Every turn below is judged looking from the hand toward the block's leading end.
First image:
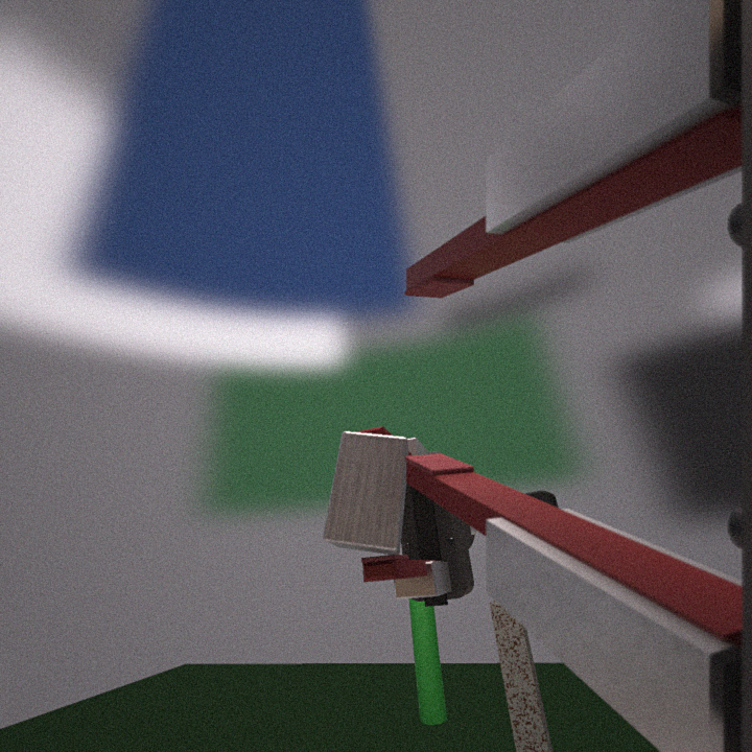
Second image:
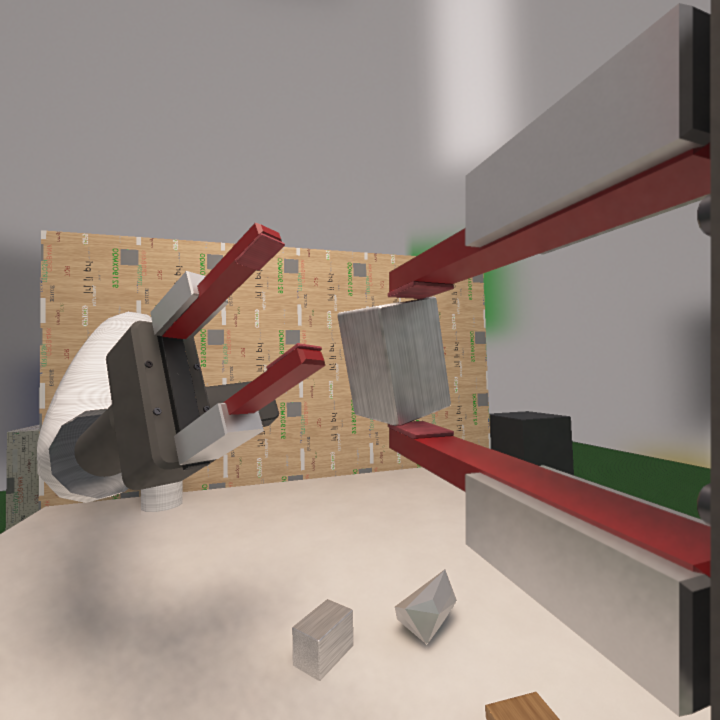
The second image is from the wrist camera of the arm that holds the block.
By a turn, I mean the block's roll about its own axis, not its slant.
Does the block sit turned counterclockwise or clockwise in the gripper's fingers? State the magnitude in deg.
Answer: counterclockwise, 12°
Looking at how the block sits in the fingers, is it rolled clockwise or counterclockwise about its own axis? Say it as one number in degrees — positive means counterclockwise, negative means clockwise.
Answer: 12
